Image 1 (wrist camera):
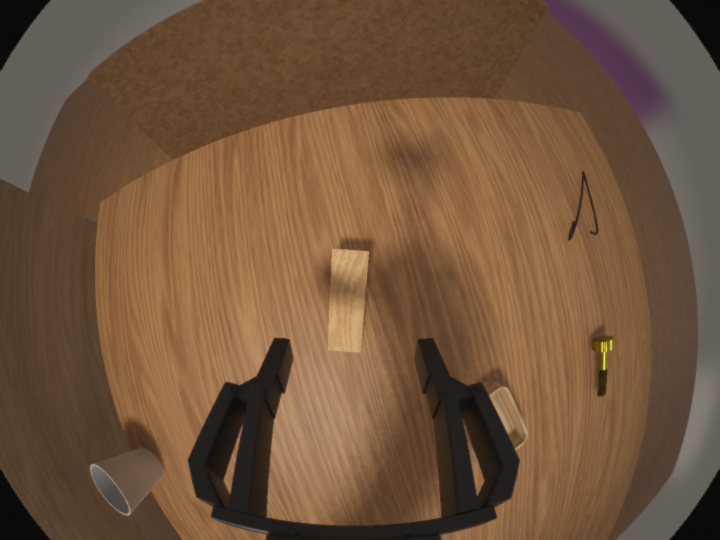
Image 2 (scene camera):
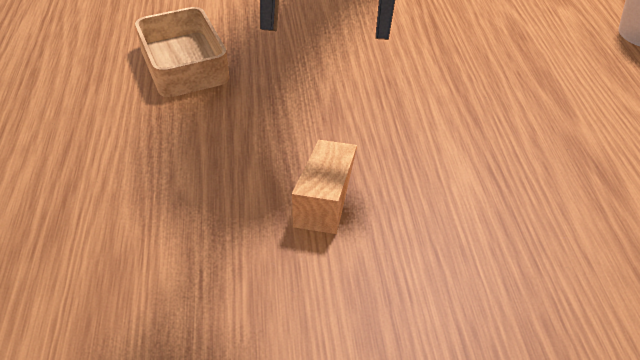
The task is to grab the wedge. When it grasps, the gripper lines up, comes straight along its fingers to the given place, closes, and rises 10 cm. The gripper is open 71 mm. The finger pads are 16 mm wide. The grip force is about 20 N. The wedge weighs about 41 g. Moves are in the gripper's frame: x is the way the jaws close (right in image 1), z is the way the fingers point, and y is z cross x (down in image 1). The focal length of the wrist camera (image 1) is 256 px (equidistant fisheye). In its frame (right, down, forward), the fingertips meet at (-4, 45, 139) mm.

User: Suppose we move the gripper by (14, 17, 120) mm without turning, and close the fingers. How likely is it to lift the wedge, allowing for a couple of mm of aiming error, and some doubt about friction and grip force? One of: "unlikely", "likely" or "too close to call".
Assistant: too close to call
